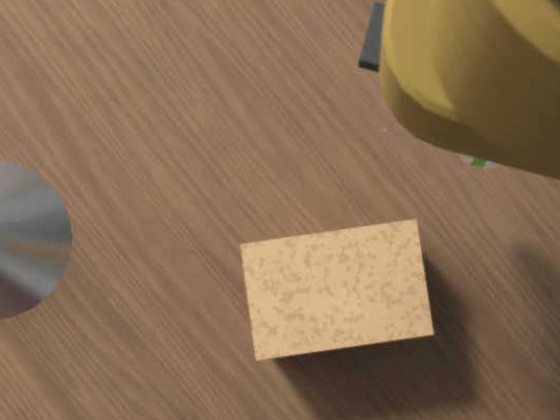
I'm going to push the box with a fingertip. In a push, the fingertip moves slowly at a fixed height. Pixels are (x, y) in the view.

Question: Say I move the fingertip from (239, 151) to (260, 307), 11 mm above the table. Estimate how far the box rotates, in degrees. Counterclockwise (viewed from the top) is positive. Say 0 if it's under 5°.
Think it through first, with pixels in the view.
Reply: In the view, it goes mostly down.
The center of mass is at (338, 292).
The push's line passes left of the center of mass.
Pushing down, left of the center of mass, turns it counterclockwise.
Answer: 35
